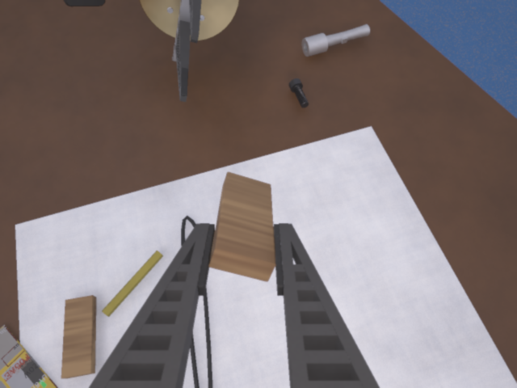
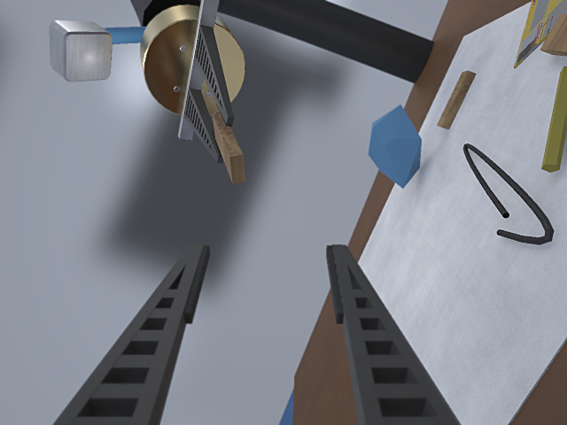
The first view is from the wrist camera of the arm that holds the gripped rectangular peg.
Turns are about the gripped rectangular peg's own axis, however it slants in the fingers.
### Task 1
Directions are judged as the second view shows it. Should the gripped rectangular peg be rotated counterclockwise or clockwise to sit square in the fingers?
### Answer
clockwise

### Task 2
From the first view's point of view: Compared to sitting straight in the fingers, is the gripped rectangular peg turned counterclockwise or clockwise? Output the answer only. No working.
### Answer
clockwise

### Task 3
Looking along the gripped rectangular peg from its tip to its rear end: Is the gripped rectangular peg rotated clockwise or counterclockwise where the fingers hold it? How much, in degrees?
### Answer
19° counterclockwise

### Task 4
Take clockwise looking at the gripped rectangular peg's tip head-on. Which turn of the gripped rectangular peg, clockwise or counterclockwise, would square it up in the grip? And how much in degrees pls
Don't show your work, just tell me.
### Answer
19° clockwise
